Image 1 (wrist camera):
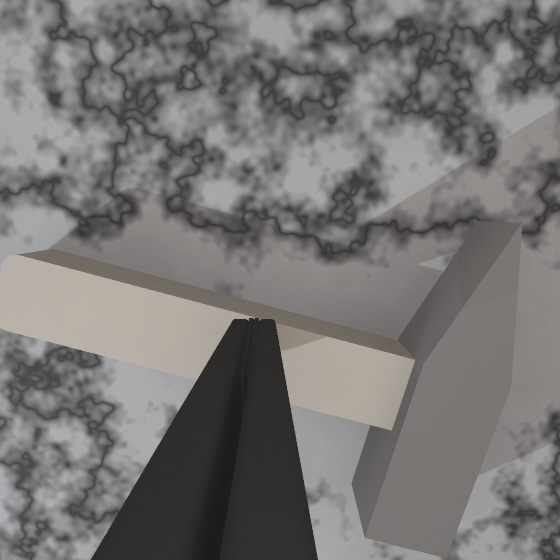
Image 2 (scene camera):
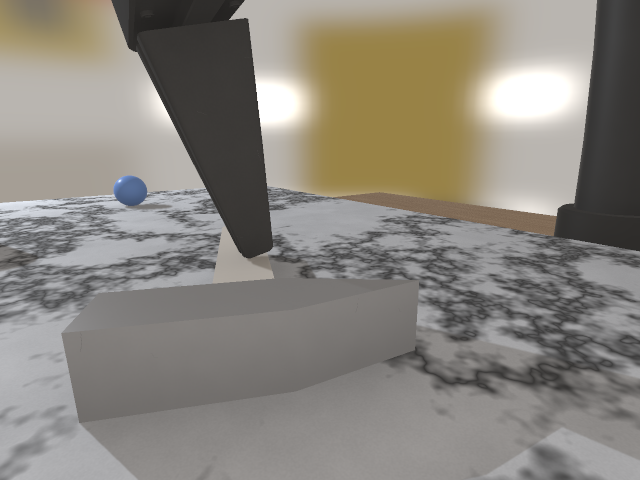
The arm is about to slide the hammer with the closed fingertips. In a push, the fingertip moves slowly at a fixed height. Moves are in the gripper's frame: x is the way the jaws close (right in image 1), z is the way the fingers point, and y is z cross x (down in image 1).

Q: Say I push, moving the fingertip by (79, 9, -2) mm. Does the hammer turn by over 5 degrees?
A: Yes.
